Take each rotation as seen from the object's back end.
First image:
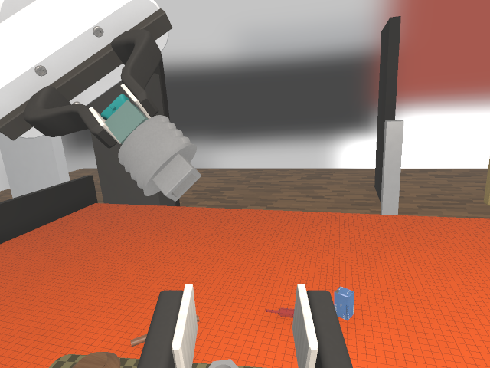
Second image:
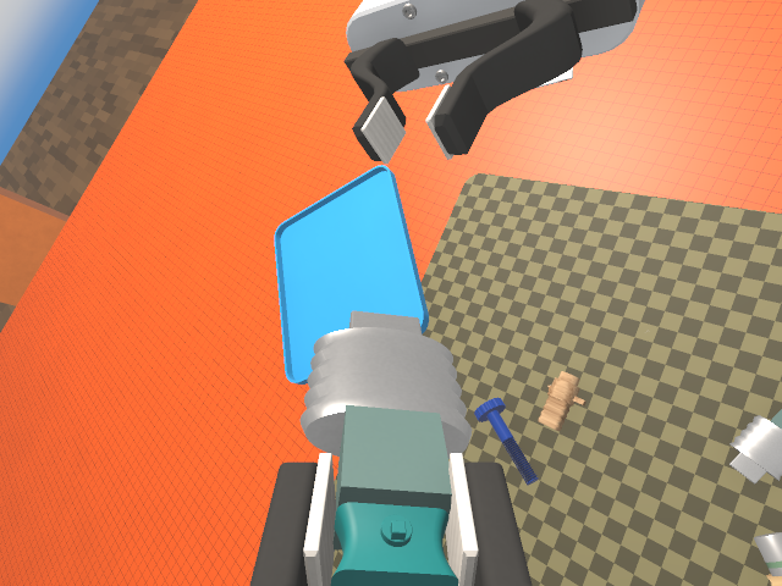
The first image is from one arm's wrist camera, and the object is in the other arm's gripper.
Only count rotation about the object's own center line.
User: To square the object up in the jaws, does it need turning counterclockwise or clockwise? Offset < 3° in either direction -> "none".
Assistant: Counterclockwise
